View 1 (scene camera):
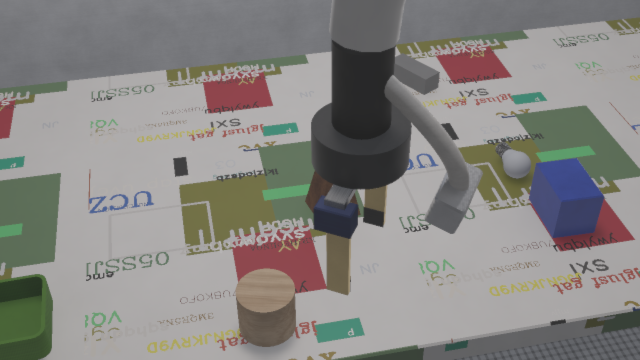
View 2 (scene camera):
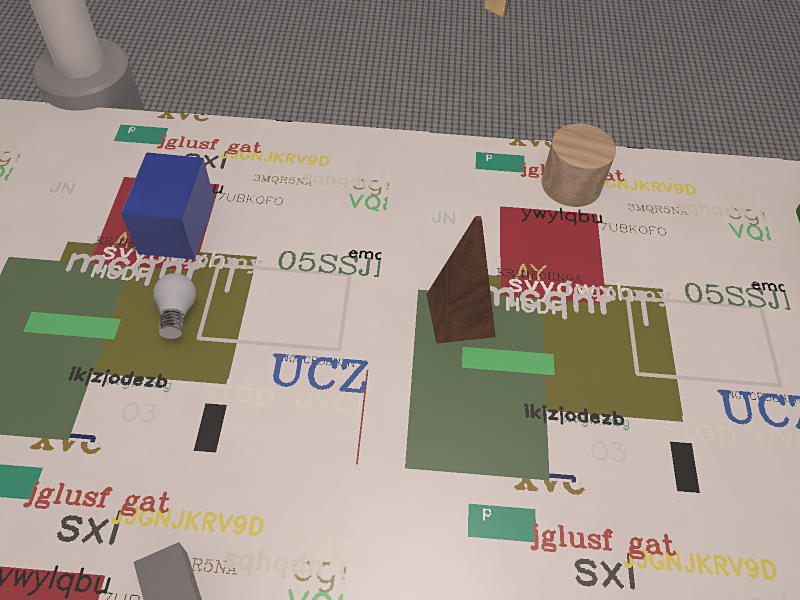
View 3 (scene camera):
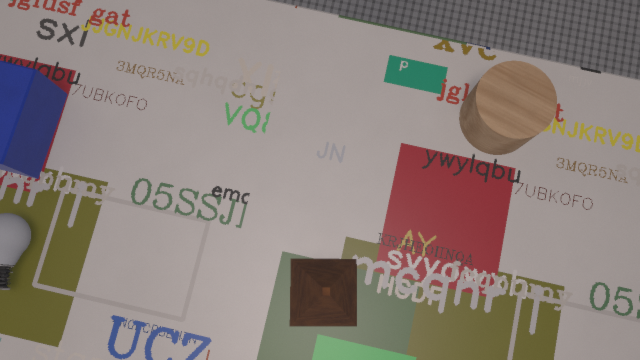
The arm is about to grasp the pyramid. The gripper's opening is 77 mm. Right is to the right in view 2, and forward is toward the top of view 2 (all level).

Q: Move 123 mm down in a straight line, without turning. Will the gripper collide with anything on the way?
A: No.
